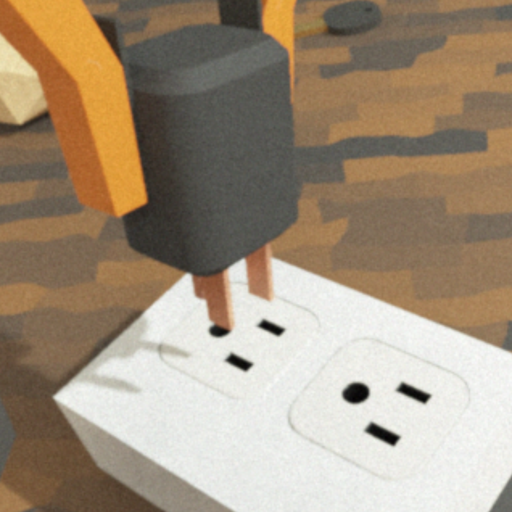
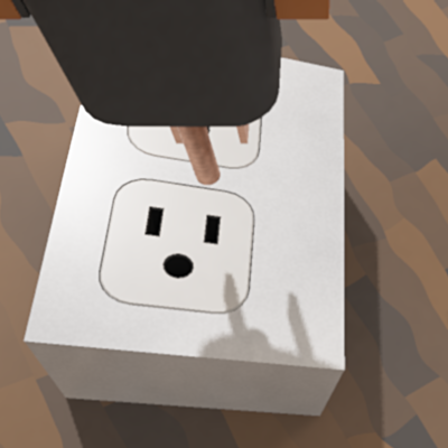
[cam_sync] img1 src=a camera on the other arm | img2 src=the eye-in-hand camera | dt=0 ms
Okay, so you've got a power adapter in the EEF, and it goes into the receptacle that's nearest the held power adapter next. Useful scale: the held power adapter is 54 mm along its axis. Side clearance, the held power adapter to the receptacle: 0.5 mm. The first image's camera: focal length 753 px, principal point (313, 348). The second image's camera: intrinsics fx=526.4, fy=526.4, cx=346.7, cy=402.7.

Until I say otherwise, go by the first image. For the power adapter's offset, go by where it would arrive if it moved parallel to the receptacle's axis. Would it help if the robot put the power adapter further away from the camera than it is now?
Yes

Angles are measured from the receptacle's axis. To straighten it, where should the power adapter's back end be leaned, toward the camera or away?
It should be leaned toward the camera.

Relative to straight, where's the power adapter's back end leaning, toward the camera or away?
It's leaning away from the camera.

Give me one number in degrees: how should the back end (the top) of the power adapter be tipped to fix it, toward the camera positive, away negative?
+10°

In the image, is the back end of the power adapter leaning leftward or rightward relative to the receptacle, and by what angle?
Rightward, 9°

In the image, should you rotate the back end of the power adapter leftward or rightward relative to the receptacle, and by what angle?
Leftward, 9°

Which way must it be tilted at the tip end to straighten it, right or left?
right
